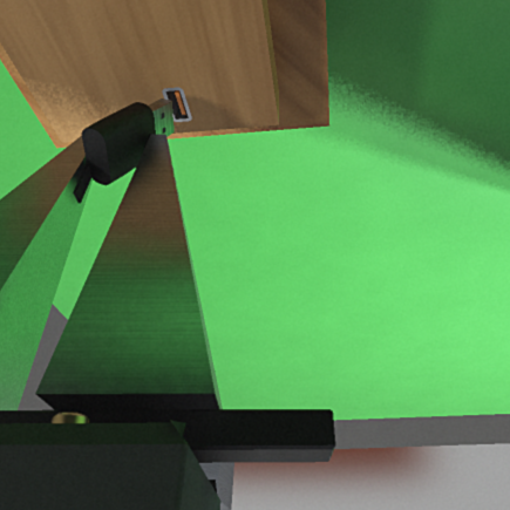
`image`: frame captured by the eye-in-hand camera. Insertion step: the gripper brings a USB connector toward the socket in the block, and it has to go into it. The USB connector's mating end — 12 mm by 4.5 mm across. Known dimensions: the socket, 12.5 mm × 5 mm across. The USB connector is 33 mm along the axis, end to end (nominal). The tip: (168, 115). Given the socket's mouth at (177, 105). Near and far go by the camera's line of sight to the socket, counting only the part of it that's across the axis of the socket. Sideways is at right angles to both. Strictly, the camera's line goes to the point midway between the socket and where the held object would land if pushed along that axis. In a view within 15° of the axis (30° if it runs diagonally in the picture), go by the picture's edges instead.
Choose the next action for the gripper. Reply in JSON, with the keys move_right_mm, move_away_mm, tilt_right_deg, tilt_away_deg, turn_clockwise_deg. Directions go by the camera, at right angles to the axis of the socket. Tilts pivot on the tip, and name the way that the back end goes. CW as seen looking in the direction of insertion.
{"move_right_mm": 2.0, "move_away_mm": -1.1, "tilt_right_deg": 27, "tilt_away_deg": 5, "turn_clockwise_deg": -6}

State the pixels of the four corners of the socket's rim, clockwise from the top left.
(165, 91), (179, 90), (188, 118), (175, 119)

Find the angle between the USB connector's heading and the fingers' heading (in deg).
28°

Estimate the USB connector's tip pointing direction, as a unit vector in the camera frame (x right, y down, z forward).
[0.38, -0.43, 0.82]

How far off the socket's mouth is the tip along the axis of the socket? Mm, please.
6 mm

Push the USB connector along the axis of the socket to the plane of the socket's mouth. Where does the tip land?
(171, 105)

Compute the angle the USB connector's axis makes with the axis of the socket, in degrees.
27°
